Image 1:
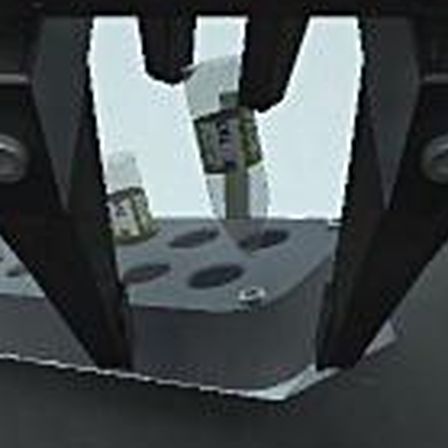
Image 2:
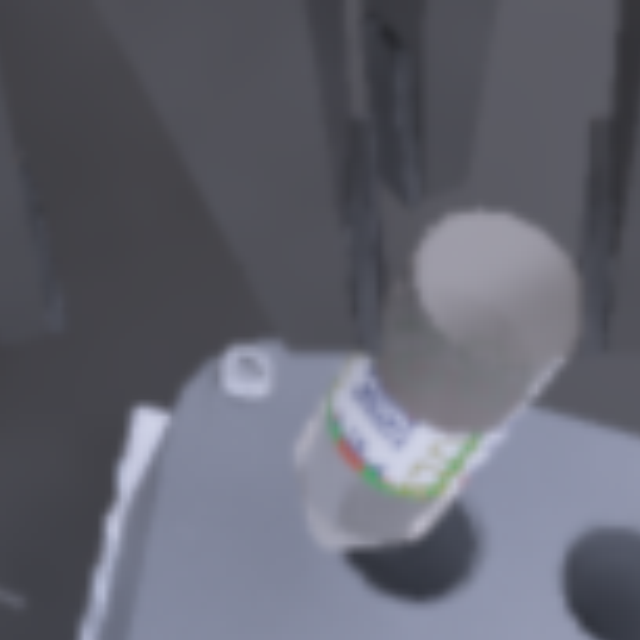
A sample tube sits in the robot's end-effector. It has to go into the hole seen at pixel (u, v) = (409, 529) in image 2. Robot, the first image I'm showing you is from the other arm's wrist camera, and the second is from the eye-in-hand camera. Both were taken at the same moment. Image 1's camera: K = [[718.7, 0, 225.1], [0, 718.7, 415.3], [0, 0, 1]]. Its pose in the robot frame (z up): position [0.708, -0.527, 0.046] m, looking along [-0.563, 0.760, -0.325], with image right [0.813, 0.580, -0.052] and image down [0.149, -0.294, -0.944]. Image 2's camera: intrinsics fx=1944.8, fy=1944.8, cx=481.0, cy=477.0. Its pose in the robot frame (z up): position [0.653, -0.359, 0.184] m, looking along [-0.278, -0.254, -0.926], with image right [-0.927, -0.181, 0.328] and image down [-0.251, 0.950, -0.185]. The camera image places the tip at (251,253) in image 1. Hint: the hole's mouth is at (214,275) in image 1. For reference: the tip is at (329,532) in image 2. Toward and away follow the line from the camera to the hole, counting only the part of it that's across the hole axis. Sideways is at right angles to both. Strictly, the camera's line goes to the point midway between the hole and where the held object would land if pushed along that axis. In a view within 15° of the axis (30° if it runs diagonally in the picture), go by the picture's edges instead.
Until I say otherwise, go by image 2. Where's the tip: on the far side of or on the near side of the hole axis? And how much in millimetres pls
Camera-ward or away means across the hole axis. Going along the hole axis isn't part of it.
Near side, 7.3 mm
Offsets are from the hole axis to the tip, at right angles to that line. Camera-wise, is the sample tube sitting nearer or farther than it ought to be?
nearer
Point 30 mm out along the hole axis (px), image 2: (544,359)
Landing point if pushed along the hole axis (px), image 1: (254,268)
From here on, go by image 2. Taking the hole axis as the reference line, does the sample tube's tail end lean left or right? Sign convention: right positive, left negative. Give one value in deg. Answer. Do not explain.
0
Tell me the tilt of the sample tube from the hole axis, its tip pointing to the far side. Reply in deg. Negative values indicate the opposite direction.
0
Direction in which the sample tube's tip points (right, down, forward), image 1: [0.21, 0.82, 0.53]
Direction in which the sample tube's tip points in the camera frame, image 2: [-0.37, 0.45, 0.82]
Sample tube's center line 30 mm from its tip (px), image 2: (456,353)
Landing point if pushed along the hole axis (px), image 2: (316,550)
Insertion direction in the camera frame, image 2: [-0.37, 0.45, 0.82]
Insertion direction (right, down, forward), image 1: [0.21, 0.82, 0.53]
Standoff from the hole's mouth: 3.6 mm
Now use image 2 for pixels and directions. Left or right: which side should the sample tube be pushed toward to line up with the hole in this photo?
right
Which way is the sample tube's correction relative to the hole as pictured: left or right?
Right
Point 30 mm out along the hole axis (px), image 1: (181,138)
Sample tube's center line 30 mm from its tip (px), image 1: (221,110)
